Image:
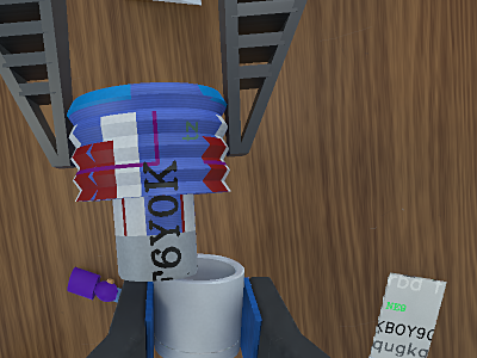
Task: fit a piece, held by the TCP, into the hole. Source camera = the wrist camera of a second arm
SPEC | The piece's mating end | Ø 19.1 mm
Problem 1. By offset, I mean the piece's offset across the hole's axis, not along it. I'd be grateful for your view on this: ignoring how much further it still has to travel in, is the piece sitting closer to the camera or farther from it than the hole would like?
closer
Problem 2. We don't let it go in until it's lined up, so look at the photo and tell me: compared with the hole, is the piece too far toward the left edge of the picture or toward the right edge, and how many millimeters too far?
Toward the left edge, 10.3 mm
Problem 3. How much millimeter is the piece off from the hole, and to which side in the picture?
10.3 mm to the left
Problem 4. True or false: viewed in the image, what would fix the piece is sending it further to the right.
True
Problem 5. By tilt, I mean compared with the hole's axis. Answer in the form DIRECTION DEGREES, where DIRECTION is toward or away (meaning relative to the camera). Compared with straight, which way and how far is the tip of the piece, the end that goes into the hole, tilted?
toward 10
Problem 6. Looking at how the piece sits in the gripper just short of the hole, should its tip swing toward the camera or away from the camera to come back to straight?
Its tip should swing 10° away from the camera.
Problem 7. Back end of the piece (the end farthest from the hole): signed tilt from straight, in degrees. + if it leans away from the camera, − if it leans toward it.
10°
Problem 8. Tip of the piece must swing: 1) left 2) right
1
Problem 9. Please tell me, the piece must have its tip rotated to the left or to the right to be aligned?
To the left.
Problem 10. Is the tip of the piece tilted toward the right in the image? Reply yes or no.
yes
